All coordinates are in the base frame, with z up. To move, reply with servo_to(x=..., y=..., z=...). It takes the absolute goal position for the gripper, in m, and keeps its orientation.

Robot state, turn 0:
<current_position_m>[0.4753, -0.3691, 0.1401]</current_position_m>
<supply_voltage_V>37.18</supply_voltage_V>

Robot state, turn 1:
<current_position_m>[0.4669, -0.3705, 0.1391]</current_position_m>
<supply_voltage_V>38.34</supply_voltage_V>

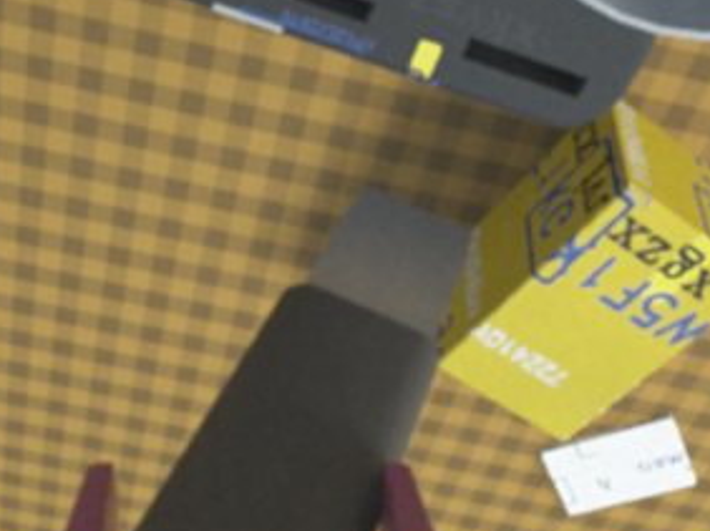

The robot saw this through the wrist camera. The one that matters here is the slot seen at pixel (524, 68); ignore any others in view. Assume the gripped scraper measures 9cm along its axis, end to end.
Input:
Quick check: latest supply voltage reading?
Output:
38.34 V
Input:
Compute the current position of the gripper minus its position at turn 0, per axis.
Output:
[-0.0084, -0.0014, -0.0010]
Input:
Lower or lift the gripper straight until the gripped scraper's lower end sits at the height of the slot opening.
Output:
servo_to(x=0.4669, y=-0.3705, z=0.1098)
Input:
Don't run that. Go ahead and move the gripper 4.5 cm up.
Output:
servo_to(x=0.4669, y=-0.3705, z=0.1841)
